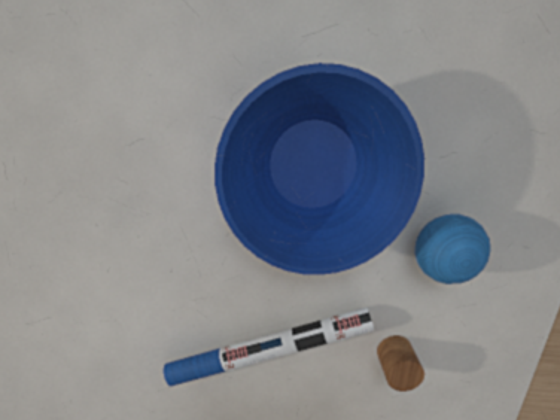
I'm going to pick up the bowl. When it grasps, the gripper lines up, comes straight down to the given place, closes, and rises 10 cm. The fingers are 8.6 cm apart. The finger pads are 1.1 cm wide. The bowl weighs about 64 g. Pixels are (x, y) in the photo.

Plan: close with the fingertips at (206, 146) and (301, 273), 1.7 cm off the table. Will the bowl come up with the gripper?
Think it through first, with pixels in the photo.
Way in: clear.
The fingers overlap it by 2.3 cm from their tips.
They meet a corner or a slope.
That's too steep for friction to hold.
Answer: No
